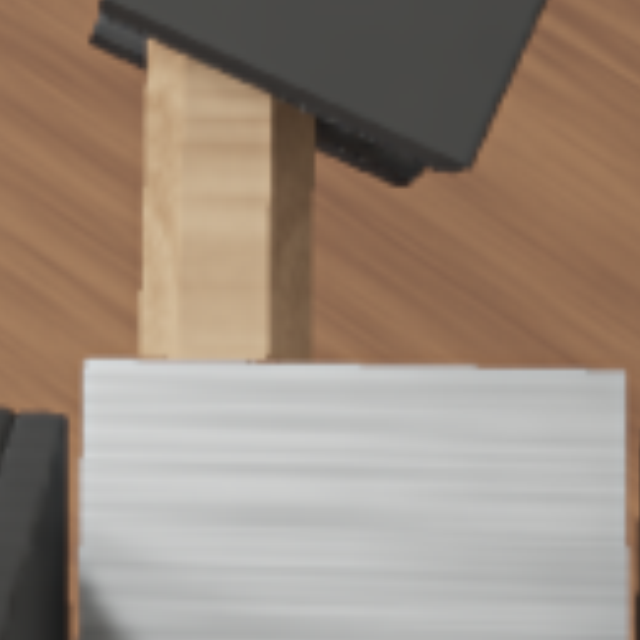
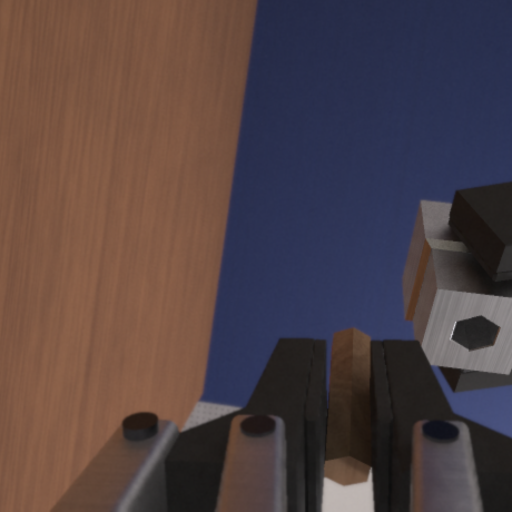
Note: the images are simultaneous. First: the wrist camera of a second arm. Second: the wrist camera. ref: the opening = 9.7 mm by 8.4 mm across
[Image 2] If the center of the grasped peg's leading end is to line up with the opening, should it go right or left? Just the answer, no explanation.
Right
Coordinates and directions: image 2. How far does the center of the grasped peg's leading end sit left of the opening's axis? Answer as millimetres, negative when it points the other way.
24.8
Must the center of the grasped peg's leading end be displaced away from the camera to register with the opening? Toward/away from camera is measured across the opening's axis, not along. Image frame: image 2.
No
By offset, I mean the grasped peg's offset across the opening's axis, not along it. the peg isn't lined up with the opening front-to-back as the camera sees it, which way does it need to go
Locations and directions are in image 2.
forward, toward the camera
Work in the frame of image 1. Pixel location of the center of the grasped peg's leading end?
(225, 359)
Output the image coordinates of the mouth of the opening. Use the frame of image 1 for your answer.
(353, 365)
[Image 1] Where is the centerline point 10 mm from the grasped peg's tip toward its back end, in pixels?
(229, 162)
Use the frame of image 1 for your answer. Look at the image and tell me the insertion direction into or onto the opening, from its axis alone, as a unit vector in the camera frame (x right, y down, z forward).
[-0.02, 0.99, -0.17]
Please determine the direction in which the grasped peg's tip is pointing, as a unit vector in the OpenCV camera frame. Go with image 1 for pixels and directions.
[-0.02, 0.99, -0.17]
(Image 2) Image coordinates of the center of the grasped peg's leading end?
(350, 342)
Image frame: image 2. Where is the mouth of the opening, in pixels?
(474, 333)
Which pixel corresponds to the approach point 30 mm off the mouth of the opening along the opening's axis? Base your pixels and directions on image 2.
(501, 469)
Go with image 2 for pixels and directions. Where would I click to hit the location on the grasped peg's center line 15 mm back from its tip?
(349, 401)
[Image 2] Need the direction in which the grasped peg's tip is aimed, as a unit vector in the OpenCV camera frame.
[0.10, -0.58, 0.81]
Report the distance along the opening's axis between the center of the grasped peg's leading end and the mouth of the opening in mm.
0.1 mm
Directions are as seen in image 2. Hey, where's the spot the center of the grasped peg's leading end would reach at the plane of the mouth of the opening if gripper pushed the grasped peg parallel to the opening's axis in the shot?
(351, 341)
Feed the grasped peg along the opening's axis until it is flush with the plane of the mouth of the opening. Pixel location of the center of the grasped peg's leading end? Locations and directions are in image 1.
(225, 362)
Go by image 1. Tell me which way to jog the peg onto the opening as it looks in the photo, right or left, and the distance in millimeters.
Right, 5.9 millimeters
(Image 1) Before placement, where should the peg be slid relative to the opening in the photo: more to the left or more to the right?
It should be slid more to the right.
